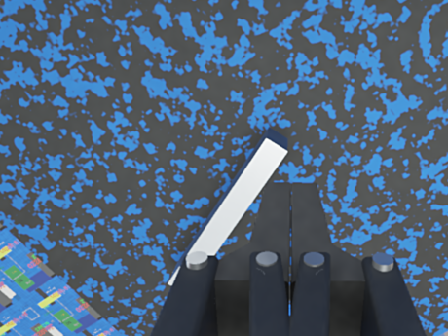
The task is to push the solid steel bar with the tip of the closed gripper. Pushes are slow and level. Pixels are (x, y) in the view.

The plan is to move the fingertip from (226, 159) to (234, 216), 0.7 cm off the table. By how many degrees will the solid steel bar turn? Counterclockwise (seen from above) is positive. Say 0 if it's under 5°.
-22
